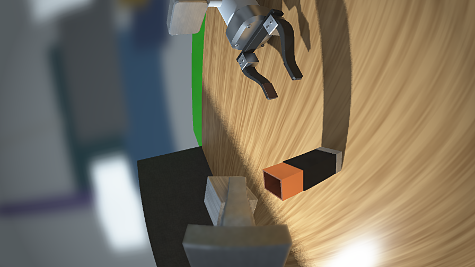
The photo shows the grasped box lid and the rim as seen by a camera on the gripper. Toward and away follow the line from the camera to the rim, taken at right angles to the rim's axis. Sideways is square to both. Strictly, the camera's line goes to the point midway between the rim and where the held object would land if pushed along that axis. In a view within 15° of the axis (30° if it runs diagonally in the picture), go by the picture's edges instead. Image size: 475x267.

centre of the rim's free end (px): (272, 184)
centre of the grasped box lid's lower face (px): (244, 199)
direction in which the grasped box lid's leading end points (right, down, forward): [0.90, 0.09, 0.42]
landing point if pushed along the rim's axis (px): (276, 187)
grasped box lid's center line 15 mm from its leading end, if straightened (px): (226, 206)
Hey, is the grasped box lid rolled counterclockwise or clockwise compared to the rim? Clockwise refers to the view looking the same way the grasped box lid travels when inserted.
clockwise
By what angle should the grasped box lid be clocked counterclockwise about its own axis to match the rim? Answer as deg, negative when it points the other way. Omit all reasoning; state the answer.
10.2
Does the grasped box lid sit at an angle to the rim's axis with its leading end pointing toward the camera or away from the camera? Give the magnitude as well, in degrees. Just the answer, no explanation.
10.1° away
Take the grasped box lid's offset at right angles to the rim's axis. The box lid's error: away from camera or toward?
Toward the camera.
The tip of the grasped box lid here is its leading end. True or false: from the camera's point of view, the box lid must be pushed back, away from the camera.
True
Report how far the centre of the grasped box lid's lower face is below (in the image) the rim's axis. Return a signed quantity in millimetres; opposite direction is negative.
3.5
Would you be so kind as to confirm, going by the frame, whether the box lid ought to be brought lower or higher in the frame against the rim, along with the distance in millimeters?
Higher, 3.5 mm
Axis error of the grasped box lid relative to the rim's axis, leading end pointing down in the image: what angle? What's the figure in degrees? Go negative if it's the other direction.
13.7
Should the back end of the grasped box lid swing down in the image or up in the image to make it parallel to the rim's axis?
down
